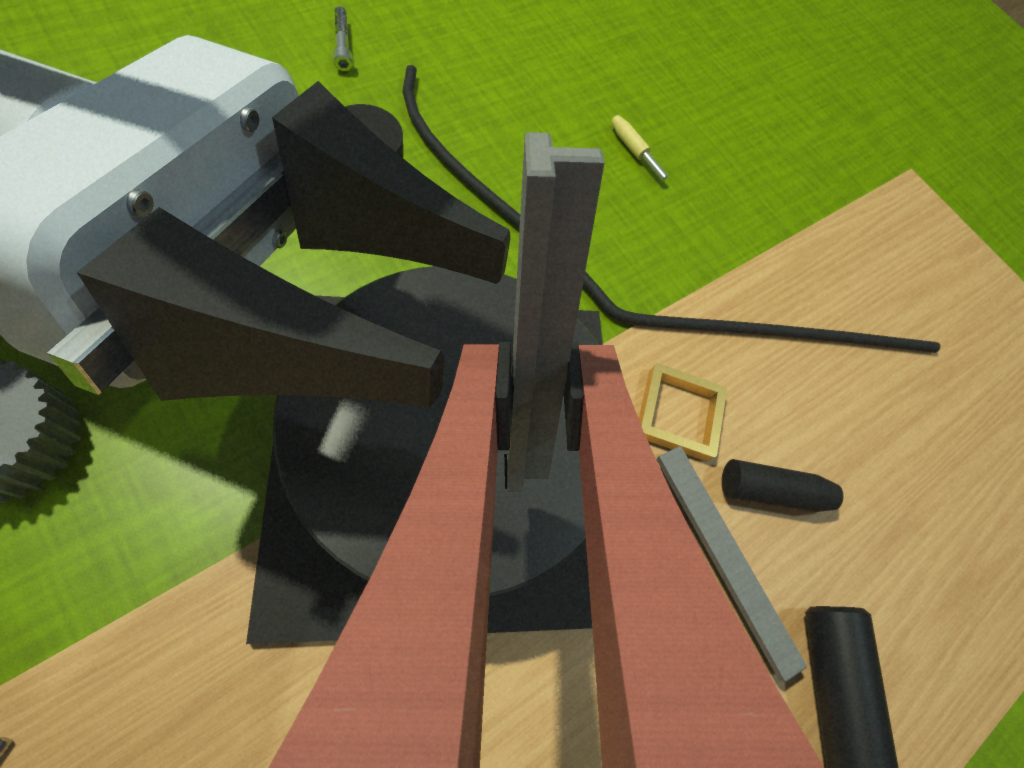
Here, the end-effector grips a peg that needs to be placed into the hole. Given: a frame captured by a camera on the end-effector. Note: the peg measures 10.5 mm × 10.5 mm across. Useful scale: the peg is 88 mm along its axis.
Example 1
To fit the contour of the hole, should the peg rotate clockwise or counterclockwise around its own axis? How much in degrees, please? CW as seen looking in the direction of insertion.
Counterclockwise, 2.4°
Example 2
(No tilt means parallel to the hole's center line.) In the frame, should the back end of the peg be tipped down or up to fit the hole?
down
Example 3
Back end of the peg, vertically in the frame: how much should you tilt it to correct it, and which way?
15.4°, down
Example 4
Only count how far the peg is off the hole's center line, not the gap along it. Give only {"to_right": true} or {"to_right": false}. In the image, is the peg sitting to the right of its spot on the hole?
{"to_right": false}
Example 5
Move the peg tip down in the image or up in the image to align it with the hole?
Up
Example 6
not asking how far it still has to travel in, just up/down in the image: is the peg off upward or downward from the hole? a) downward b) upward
a
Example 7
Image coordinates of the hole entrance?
[522, 471]
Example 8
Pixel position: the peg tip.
[527, 474]
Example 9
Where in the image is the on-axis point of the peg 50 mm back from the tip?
[542, 343]
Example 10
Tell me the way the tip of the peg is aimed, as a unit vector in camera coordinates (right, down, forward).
[-0.05, 0.62, 0.79]
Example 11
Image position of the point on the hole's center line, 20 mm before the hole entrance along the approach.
[534, 453]
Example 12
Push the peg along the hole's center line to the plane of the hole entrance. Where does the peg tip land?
[512, 494]
